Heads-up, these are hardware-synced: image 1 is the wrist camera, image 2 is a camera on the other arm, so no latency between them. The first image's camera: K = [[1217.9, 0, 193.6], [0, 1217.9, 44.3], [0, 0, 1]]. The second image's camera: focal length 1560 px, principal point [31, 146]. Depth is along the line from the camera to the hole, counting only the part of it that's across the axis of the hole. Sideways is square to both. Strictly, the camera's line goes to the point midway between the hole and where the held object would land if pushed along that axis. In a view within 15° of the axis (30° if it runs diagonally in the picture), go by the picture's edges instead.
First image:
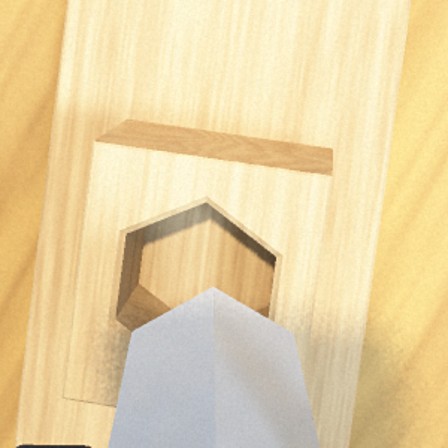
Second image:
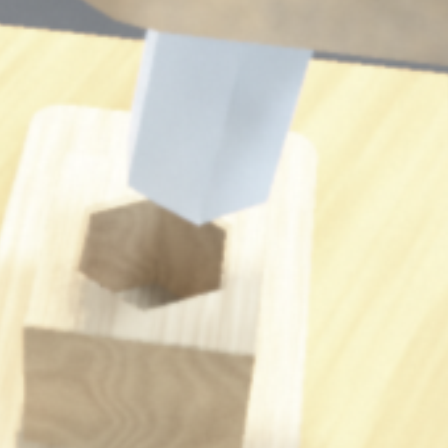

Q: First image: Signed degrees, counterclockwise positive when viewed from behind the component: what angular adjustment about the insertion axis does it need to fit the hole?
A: -7
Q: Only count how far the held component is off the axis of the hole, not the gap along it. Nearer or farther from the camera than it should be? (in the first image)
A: farther
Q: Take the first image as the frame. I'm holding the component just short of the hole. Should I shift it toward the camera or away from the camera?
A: I should shift it toward the camera.
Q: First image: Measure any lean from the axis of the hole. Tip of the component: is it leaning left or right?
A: Left.
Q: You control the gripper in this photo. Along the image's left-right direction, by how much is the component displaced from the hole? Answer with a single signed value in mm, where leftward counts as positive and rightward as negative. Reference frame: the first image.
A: -6.9 mm
